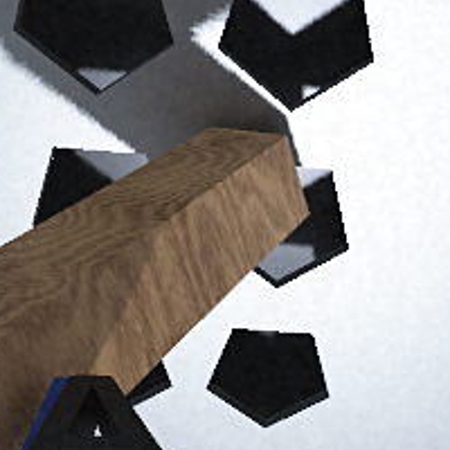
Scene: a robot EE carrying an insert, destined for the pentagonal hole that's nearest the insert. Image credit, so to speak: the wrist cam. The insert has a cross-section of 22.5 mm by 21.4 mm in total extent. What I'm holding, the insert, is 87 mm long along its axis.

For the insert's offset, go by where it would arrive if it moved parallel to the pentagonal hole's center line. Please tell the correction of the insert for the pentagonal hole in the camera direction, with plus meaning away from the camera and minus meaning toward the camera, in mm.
+8.7 mm
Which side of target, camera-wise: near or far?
Near.
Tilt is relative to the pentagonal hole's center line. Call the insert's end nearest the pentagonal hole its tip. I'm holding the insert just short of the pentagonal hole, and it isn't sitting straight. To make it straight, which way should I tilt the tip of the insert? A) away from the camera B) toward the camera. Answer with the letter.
B
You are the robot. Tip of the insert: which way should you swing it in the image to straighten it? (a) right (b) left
b
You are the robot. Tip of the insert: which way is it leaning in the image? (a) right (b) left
a
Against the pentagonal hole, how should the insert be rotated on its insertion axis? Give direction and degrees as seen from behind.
Clockwise 5°
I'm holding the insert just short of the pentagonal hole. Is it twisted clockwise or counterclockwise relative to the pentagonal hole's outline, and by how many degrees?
Counterclockwise, 5 degrees.
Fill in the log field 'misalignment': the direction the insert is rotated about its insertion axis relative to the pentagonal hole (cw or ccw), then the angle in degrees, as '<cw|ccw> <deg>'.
ccw 5
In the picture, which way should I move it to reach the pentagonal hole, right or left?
right
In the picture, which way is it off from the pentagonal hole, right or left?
left
